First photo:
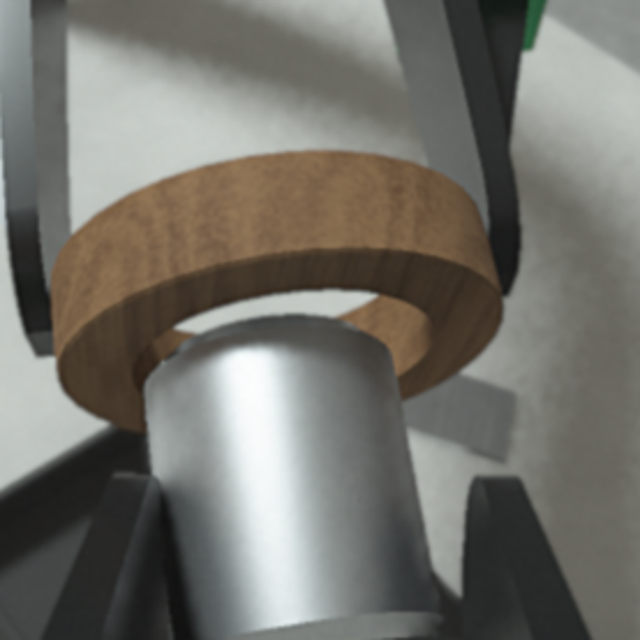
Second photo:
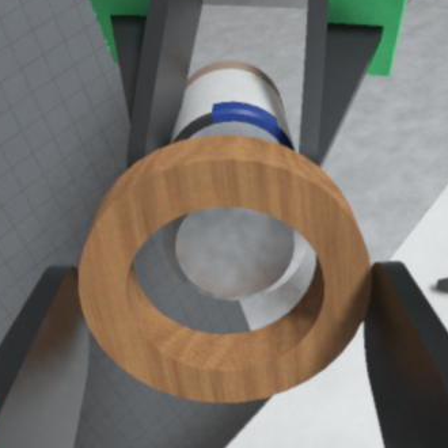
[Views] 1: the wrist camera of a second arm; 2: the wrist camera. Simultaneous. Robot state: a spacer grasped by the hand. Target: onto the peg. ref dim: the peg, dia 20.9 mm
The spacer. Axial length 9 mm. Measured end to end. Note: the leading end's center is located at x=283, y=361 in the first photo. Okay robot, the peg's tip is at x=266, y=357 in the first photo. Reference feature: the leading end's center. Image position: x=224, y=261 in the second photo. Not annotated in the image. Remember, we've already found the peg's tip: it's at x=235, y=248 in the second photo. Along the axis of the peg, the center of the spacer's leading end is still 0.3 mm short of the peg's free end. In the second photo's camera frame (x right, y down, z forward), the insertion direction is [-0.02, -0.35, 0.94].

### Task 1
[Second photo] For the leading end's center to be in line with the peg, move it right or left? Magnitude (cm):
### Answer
0.2 cm right
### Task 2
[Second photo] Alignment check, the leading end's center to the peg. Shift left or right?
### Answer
Right
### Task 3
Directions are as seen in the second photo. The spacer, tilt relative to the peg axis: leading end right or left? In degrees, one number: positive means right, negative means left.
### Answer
0
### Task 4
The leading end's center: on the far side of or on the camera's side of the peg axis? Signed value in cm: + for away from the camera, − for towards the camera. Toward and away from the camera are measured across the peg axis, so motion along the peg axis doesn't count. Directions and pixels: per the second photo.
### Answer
+0.2
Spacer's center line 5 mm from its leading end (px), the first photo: x=275, y=308
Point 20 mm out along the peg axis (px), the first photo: x=237, y=157
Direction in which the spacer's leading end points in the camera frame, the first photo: [0.17, 0.88, -0.45]
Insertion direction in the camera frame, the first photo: [0.16, 0.88, -0.45]
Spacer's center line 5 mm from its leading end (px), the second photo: x=225, y=280
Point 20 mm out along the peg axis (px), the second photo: x=238, y=334
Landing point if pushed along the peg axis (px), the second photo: x=224, y=260
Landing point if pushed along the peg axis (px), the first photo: x=284, y=364
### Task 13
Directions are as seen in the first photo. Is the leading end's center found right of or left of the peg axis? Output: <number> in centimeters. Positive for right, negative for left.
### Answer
+0.1
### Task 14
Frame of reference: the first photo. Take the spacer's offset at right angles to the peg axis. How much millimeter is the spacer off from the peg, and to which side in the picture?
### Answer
1 mm to the right
